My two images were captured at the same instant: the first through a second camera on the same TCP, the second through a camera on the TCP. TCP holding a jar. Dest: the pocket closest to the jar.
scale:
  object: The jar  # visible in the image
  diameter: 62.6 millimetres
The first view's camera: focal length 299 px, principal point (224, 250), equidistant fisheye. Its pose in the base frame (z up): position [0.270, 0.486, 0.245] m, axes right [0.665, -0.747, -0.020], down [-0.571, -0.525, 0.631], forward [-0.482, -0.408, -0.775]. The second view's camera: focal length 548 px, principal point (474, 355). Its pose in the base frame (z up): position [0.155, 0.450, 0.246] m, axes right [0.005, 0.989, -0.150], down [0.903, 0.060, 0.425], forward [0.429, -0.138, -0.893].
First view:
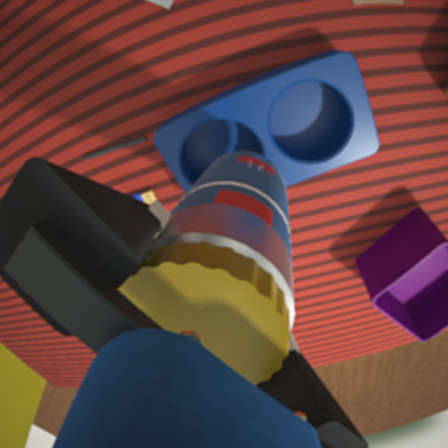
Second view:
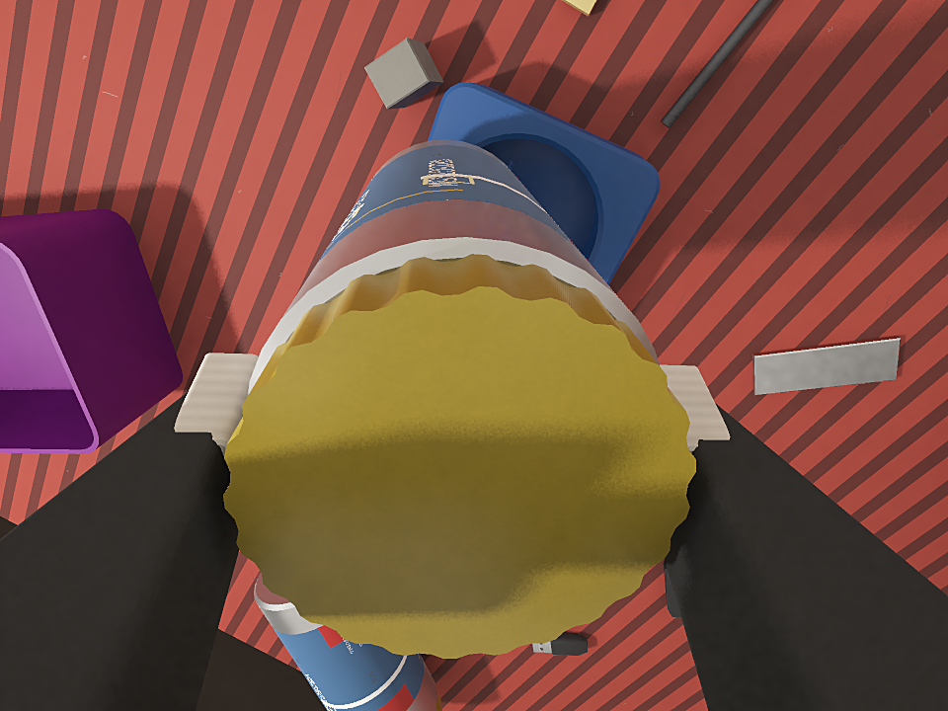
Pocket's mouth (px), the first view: (222, 160)
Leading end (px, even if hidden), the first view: (244, 191)
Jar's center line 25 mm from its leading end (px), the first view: (240, 203)
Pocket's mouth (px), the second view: (515, 226)
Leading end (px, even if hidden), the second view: (445, 230)
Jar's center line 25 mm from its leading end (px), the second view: (447, 249)
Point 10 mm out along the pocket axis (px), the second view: (513, 231)
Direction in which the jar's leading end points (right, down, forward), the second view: [-0.06, -0.45, 0.89]
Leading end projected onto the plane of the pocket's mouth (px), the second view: (455, 219)
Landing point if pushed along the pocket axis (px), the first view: (243, 180)

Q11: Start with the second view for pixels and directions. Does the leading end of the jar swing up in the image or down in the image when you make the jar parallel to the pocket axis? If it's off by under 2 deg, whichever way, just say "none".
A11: none

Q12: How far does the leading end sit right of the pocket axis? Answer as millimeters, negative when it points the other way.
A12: -23.9

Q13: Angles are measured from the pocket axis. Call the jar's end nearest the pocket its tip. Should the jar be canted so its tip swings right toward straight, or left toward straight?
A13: Right

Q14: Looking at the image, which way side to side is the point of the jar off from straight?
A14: Left

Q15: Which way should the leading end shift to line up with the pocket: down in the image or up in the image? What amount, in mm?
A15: 1.7 mm down

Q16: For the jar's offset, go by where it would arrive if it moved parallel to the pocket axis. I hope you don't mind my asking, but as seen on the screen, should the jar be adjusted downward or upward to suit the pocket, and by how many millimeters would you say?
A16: Downward, 1.7 mm
